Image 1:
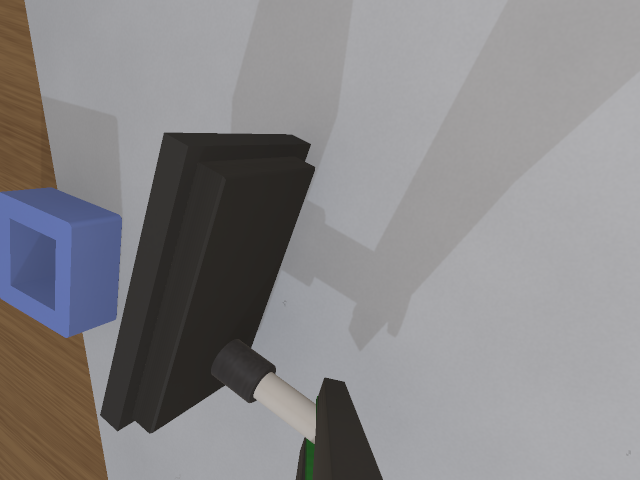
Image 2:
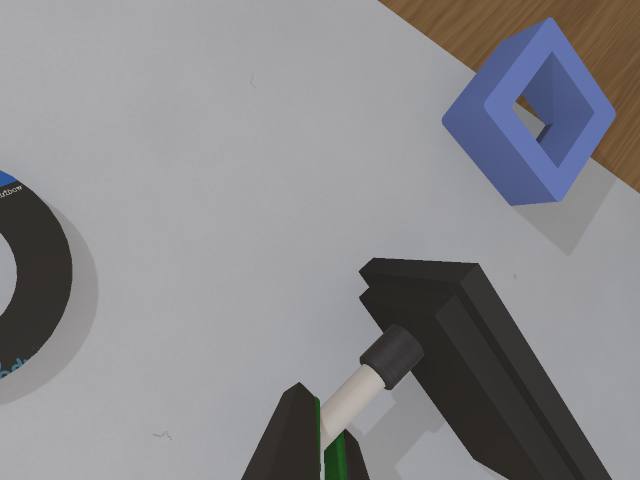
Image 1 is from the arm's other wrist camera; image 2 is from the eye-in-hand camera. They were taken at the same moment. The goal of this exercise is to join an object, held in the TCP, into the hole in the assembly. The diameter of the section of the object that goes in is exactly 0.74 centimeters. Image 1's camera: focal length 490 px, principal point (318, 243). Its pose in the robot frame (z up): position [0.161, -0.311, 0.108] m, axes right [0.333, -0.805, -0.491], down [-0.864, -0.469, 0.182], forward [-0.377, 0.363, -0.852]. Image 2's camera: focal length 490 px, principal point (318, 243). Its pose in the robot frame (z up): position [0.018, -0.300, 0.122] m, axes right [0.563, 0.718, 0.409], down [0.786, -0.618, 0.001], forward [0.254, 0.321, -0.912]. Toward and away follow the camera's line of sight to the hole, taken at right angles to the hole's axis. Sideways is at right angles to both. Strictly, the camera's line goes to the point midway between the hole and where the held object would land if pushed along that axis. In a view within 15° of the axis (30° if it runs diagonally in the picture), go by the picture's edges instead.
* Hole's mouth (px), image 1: (262, 384)
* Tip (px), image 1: (263, 385)
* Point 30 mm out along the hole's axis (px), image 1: (366, 462)
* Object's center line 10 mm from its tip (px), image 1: (295, 409)
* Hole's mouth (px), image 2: (374, 374)
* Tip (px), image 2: (374, 375)
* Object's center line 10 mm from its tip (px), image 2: (345, 405)
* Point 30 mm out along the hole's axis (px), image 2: (282, 469)
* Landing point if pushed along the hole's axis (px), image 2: (374, 374)
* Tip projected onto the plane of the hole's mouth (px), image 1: (263, 384)

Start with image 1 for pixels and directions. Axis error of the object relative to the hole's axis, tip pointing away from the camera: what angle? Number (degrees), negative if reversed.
-0.2

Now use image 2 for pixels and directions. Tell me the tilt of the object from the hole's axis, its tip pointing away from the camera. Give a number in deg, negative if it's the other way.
0.0

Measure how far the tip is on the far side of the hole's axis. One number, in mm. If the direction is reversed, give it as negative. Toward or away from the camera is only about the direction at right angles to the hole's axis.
0.0
